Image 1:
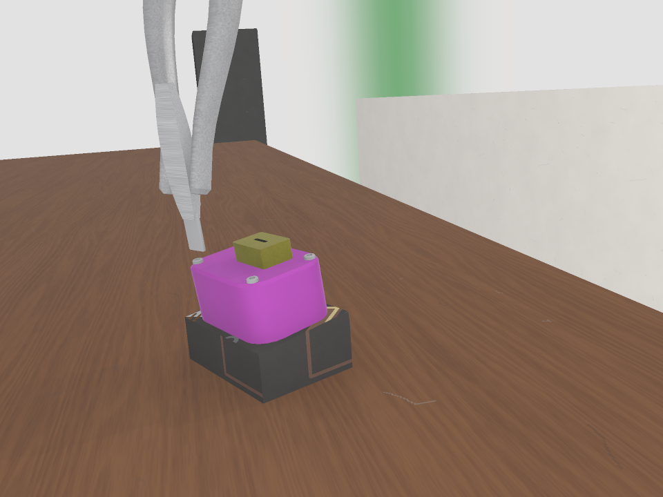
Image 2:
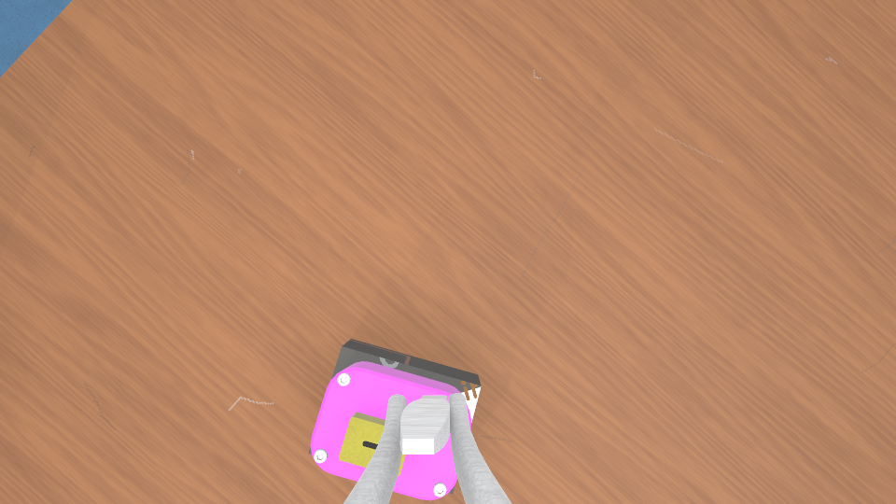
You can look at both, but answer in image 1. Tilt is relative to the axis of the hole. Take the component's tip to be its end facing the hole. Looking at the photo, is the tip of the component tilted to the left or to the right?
To the left.
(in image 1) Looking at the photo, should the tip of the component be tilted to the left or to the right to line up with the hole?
To the right.
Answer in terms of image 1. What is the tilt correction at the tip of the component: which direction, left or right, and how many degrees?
Right, 2°
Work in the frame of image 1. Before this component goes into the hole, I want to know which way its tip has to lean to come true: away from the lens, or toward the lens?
Toward the lens
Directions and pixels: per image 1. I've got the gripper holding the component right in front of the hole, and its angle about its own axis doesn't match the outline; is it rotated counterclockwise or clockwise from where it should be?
It's rotated 16° counterclockwise from where it should be.
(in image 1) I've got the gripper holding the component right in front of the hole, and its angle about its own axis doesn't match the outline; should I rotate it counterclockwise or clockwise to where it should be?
Rotate it 16° clockwise.
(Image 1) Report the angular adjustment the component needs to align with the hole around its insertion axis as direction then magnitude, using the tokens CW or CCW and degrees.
CW 16
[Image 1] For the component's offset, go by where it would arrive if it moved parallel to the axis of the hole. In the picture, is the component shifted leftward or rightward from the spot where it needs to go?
It's shifted leftward.
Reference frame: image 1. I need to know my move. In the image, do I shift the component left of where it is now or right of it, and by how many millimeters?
Right of it, 25.9 mm
